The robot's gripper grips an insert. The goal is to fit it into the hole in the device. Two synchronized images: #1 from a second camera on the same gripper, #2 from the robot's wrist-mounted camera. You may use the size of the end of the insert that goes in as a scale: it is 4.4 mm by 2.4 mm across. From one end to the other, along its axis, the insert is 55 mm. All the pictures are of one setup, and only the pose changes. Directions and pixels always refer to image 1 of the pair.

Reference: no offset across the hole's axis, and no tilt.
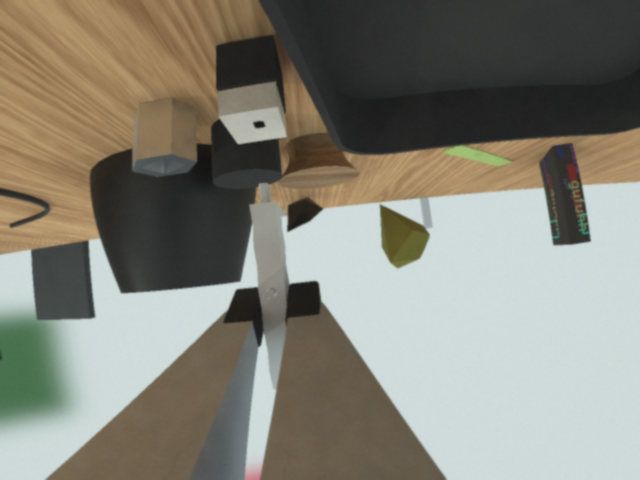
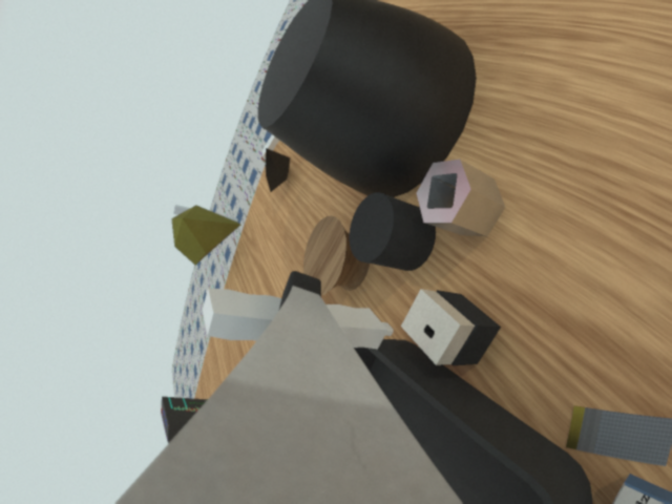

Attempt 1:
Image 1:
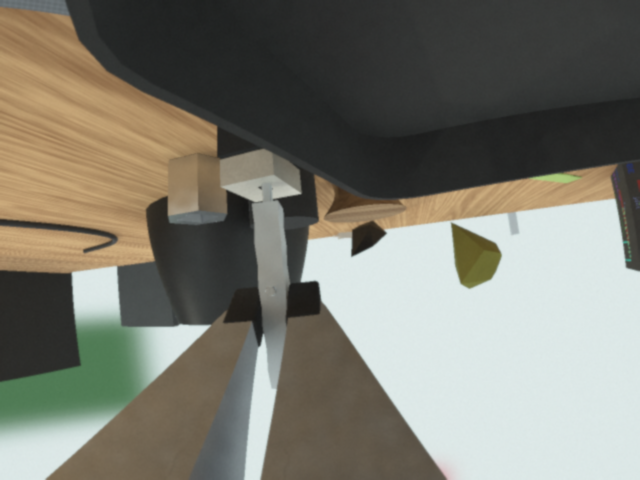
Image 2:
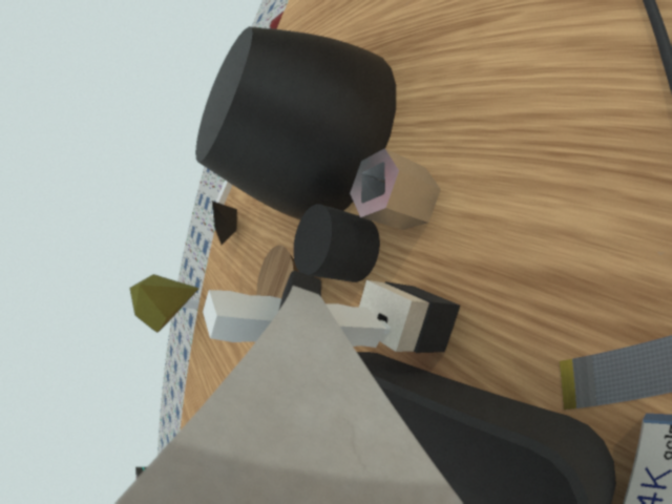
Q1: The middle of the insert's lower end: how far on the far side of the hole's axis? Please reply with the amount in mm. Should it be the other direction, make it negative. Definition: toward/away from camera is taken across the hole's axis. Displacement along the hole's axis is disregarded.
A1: -3.2

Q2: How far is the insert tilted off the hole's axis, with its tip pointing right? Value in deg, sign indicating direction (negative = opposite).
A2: 0
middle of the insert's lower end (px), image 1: (266, 185)
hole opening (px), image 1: (265, 188)
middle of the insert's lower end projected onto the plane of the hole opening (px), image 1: (266, 184)
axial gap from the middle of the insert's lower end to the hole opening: 0.1 mm

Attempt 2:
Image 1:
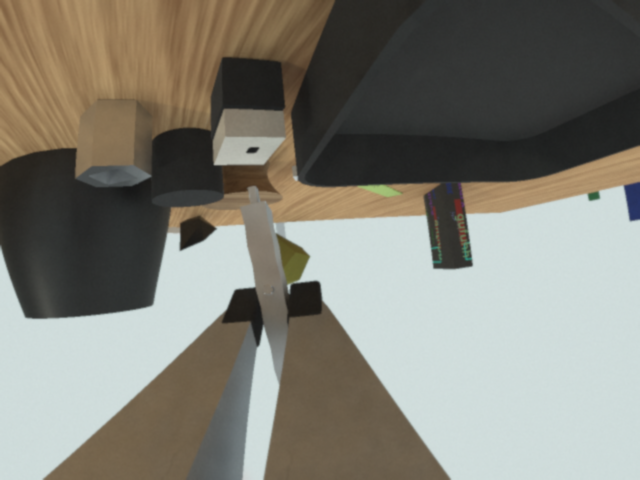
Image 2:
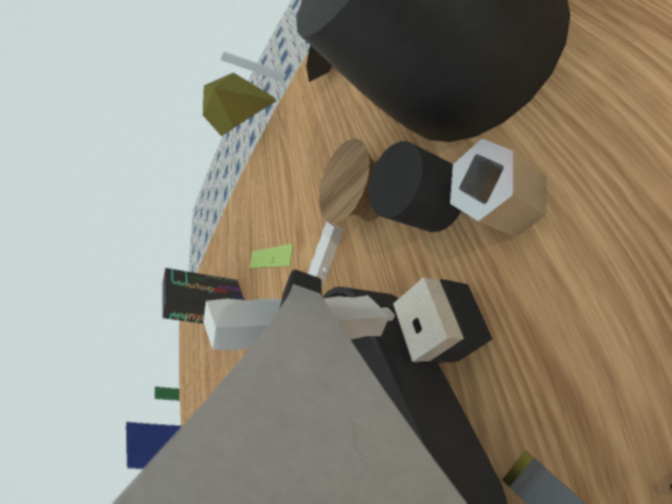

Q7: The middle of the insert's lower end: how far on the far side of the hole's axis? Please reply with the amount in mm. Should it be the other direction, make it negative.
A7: 3.5

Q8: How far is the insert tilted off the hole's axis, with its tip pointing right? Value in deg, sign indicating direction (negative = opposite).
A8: -5
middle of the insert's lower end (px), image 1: (252, 188)
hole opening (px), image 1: (252, 150)
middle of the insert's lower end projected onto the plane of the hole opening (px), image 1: (250, 154)
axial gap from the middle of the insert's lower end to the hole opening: 10.3 mm

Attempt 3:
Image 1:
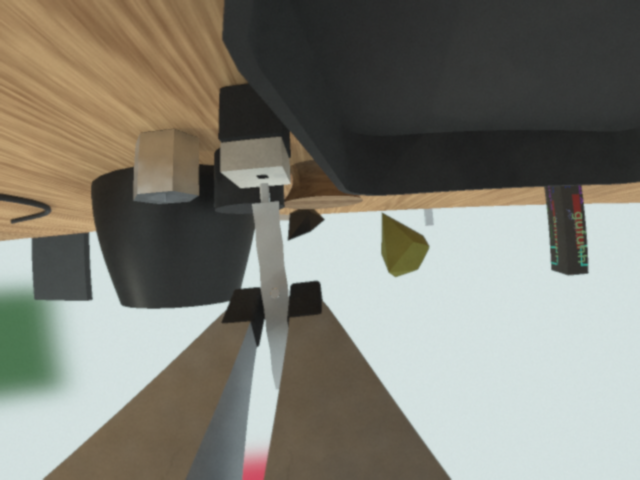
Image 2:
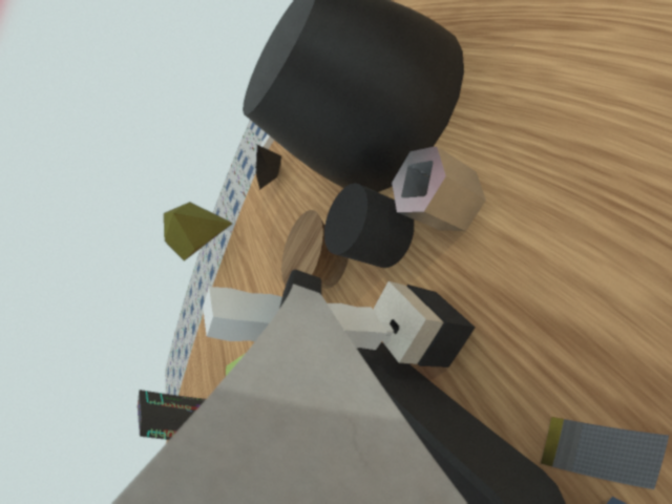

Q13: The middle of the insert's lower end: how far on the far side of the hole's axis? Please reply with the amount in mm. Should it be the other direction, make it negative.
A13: -1.3

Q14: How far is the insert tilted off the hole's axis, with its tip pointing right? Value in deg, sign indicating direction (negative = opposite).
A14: -3
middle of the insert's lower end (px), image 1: (264, 184)
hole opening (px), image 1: (262, 176)
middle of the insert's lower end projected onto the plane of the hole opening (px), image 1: (263, 175)
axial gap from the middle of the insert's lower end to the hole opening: 2.6 mm

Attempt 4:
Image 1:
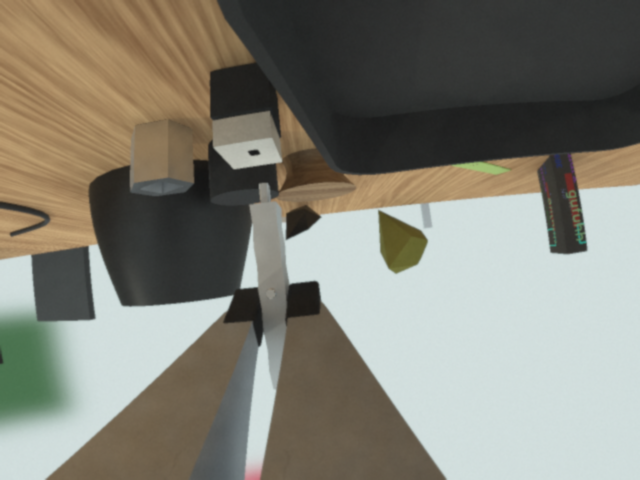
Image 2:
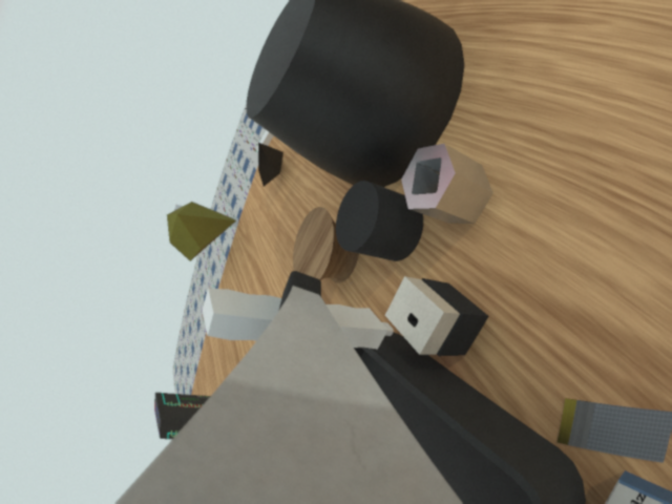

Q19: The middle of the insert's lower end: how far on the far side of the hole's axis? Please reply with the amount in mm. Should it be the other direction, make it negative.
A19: -2.9

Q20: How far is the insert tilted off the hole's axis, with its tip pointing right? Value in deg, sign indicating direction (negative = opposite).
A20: 0
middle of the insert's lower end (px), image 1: (264, 184)
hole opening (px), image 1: (254, 152)
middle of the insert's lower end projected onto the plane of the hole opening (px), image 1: (261, 148)
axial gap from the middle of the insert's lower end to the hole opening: 10.7 mm
